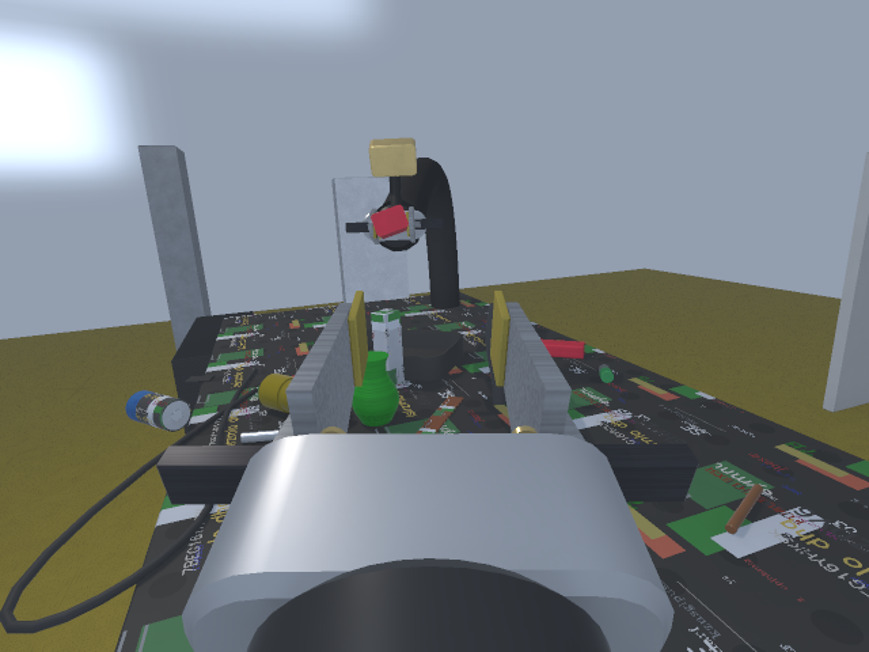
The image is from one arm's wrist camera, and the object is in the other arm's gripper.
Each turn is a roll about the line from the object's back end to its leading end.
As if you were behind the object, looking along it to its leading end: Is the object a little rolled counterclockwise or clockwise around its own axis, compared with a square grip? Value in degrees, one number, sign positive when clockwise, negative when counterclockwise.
17
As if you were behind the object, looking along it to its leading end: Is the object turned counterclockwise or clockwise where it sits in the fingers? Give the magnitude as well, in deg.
Clockwise, 17 degrees
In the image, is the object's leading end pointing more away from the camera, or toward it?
Toward
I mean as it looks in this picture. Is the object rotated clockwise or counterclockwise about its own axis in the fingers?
Counterclockwise
